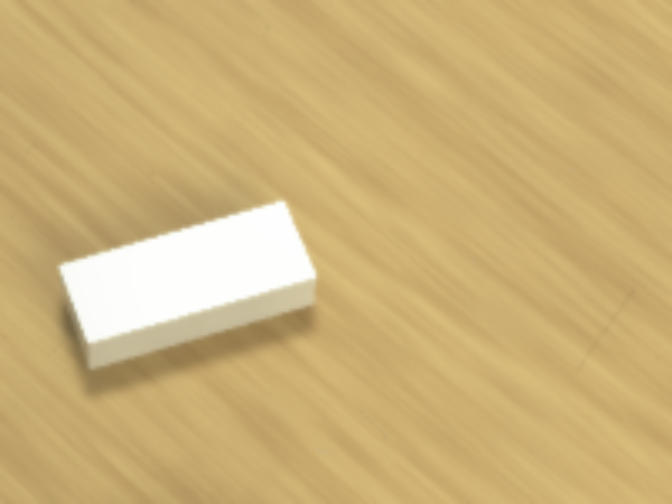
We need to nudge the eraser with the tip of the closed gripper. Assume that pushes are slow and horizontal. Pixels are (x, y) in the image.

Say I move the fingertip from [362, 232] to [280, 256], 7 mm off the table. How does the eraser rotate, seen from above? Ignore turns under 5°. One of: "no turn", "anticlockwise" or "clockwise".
no turn
